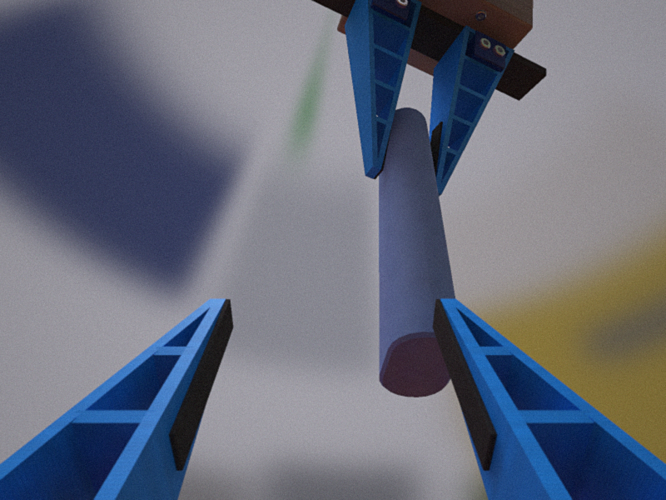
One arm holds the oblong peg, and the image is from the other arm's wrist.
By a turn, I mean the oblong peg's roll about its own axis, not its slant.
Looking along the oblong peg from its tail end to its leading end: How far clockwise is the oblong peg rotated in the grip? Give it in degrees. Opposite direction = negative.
+17
